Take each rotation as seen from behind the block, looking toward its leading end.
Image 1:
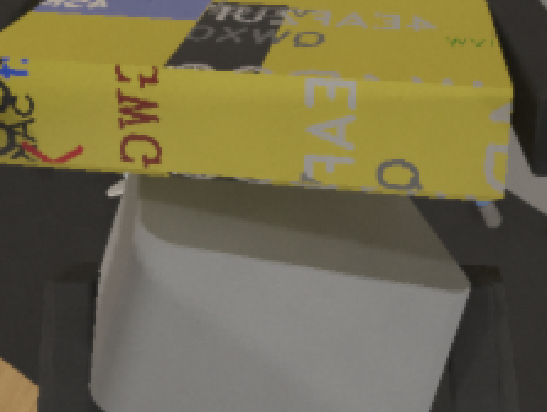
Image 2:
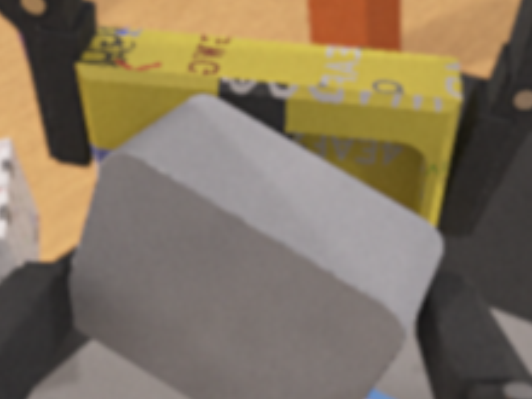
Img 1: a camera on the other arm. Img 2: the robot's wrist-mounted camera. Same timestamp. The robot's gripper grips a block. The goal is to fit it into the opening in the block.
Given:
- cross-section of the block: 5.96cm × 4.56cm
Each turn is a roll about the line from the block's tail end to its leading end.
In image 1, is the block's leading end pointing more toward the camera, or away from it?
Toward
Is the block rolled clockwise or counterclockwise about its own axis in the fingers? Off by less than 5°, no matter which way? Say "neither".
Clockwise
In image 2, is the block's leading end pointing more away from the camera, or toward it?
Away
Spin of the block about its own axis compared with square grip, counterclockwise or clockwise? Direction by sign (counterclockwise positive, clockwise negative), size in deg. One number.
-21.6
